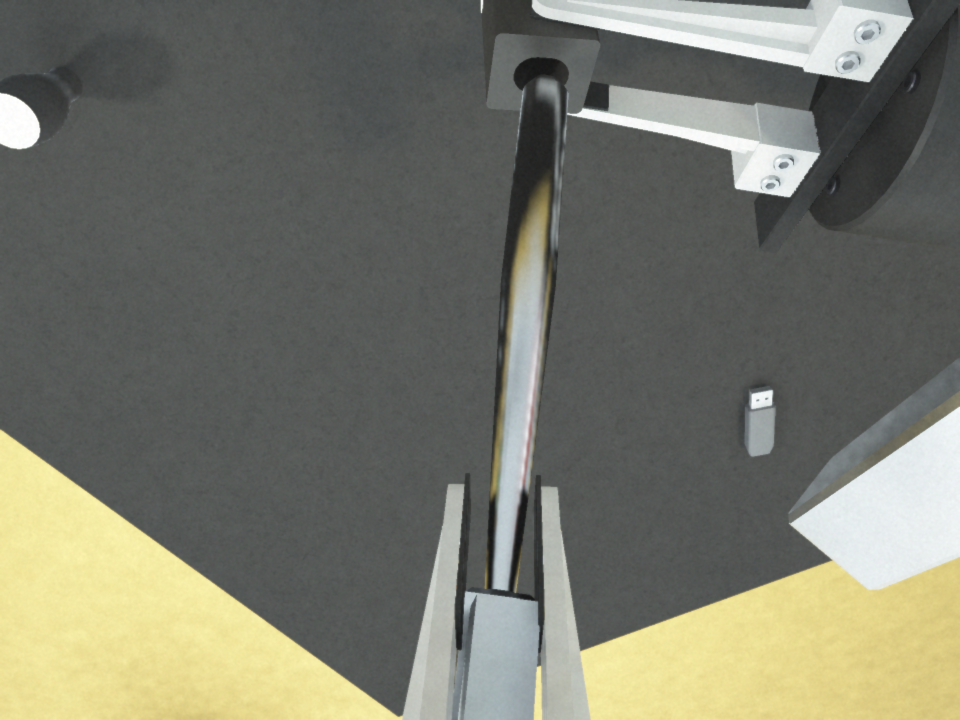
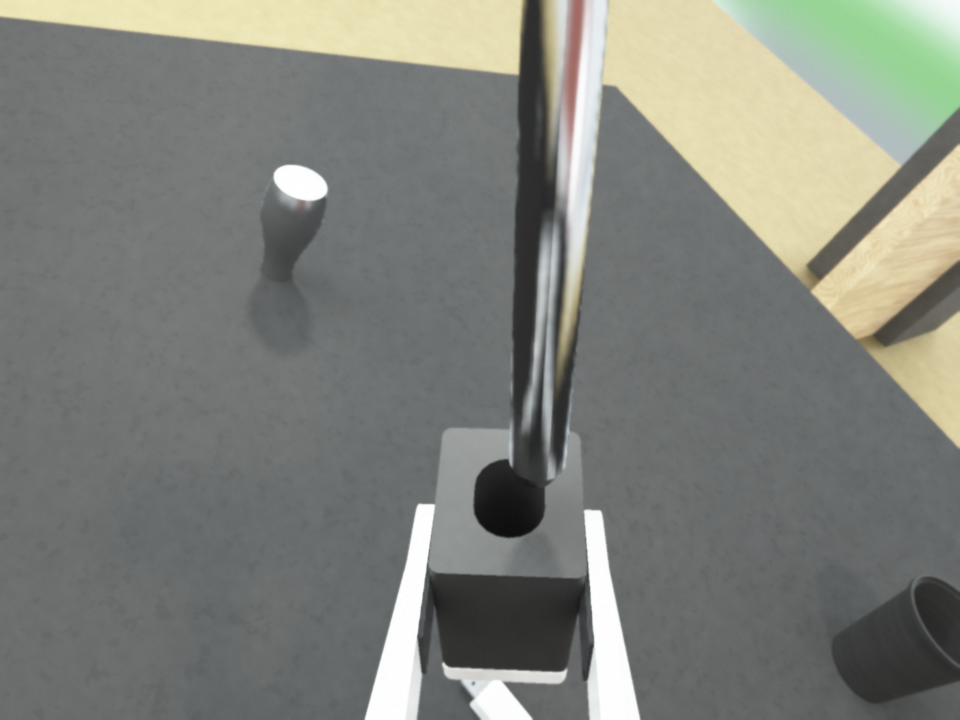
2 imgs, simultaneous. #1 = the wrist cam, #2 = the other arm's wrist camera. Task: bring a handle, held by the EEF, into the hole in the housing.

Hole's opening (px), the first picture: (541, 76)
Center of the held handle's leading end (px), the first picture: (546, 83)
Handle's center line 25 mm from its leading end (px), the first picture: (539, 158)
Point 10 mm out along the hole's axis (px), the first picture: (544, 104)
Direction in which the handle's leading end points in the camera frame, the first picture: [0.10, -0.86, 0.51]
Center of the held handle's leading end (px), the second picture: (536, 470)
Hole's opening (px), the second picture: (509, 496)
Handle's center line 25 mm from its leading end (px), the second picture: (544, 329)
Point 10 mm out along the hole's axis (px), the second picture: (510, 458)
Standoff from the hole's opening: 7 mm
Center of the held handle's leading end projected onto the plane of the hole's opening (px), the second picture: (534, 497)
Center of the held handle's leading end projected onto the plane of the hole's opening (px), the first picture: (544, 63)
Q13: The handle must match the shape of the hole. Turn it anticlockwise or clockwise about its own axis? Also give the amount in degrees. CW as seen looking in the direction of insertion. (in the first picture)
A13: Anticlockwise, 1 degree
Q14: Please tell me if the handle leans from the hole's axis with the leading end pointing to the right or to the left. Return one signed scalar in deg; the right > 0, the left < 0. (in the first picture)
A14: 8
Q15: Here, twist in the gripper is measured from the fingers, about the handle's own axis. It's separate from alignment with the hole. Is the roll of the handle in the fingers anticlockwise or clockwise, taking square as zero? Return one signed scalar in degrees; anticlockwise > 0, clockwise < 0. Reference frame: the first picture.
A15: -8
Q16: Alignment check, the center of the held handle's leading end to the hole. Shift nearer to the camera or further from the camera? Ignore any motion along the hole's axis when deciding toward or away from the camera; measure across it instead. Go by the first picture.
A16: Further
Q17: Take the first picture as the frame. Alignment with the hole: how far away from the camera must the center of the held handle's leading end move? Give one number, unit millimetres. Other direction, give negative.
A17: 4
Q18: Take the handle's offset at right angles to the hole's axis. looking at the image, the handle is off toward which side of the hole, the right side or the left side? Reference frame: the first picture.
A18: the right side
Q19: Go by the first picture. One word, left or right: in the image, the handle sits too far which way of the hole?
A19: right
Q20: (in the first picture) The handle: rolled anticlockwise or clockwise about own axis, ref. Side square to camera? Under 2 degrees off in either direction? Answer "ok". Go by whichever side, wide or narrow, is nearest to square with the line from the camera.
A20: Clockwise
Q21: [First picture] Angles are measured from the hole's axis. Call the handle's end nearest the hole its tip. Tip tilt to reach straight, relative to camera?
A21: 2° toward the camera.
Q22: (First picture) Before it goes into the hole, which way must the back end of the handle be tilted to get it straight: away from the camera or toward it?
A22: The back end must be tilted 2° away from the camera.
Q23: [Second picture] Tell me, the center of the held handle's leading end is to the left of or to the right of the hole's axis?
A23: Right
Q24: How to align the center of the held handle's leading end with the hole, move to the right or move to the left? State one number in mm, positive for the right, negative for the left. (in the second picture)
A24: -4
